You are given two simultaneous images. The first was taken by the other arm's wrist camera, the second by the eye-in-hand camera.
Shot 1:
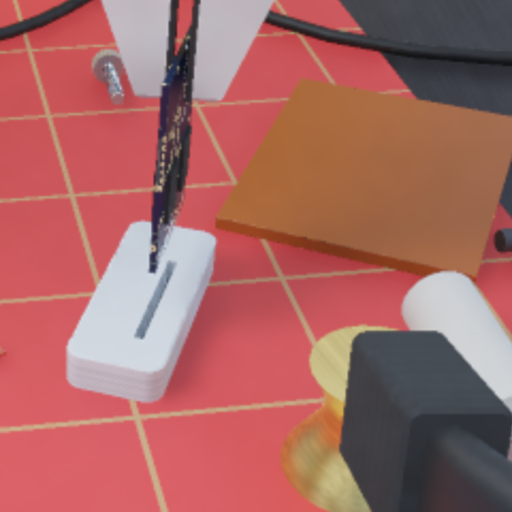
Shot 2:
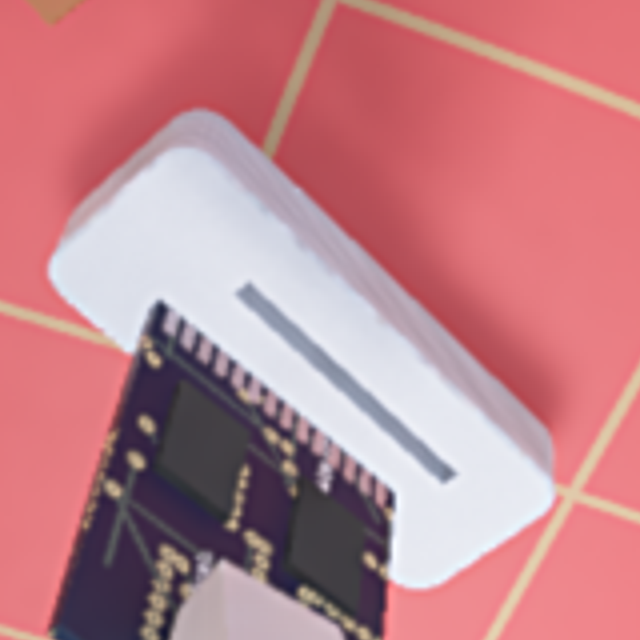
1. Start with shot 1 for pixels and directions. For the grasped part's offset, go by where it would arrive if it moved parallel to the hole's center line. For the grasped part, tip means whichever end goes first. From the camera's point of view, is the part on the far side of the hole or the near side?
The far side
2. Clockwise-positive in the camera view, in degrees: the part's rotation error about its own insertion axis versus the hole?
-2°
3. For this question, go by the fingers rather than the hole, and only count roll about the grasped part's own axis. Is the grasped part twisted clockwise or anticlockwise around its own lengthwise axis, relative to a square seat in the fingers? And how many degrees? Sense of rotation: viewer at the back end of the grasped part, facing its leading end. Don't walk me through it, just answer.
8° clockwise
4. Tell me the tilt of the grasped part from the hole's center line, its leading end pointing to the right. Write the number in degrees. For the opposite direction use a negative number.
0
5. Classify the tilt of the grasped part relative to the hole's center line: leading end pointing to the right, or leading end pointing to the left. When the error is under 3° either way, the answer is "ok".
ok
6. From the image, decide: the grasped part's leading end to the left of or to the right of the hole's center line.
right
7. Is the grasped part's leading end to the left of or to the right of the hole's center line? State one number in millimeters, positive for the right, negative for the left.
1
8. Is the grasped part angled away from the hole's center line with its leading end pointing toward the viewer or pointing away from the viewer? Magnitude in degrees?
0°
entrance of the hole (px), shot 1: [156, 298]
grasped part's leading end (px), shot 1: [166, 236]
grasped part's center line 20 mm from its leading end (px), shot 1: [173, 157]
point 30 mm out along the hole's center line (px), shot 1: [165, 181]
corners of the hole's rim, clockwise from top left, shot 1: [168, 260], [177, 262], [143, 339], [133, 337]
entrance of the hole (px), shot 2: [349, 386]
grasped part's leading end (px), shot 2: [276, 401]
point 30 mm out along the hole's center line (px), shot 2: [323, 581]
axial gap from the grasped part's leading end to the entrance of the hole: 11 mm
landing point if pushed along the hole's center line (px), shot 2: [289, 337]
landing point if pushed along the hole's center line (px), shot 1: [163, 278]
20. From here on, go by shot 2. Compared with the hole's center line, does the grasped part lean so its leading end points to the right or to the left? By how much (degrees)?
0°
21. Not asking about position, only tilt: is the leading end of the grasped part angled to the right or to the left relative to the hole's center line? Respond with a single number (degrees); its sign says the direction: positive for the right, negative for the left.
0
